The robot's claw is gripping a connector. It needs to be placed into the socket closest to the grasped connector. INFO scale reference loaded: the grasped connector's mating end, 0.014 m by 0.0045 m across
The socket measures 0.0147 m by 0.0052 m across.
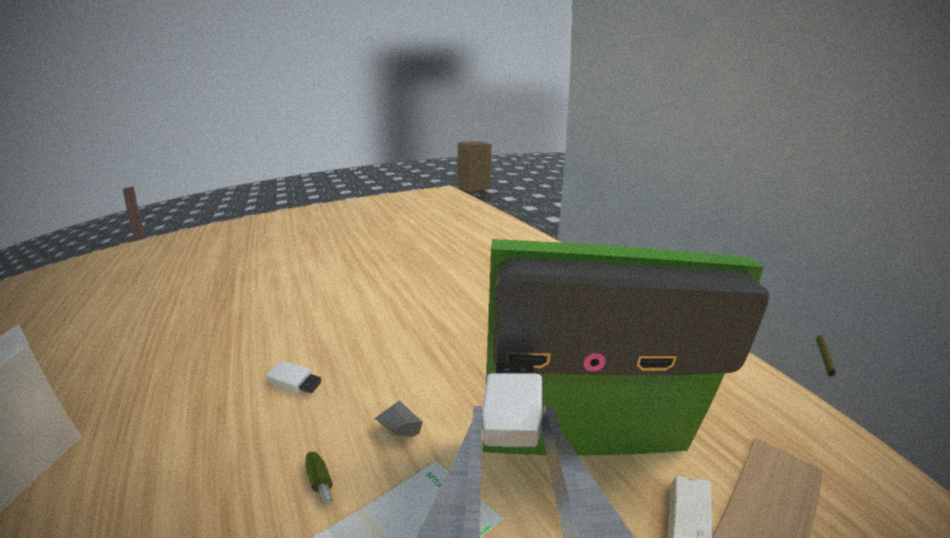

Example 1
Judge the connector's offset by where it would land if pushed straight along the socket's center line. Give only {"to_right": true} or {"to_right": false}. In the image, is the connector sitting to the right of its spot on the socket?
{"to_right": false}
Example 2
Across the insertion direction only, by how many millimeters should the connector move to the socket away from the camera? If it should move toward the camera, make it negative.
-2 mm
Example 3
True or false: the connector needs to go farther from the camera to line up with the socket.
False
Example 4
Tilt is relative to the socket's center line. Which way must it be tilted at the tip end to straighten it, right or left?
left
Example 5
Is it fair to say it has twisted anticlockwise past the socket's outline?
Yes
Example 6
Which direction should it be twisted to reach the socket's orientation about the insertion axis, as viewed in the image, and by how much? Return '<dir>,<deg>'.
clockwise,5
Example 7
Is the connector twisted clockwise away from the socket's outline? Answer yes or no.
No
